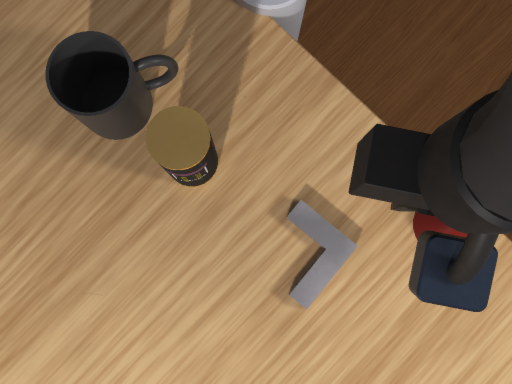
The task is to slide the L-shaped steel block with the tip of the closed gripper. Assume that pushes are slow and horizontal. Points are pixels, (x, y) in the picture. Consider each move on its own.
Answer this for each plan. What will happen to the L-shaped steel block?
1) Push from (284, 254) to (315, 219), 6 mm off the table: It slides, and turns clockwise by about 25° (seen from above).
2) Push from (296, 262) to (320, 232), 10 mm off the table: It slides, and turns clockwise by about 10° (seen from above).
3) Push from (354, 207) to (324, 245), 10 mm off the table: It slides along with almost no turn.
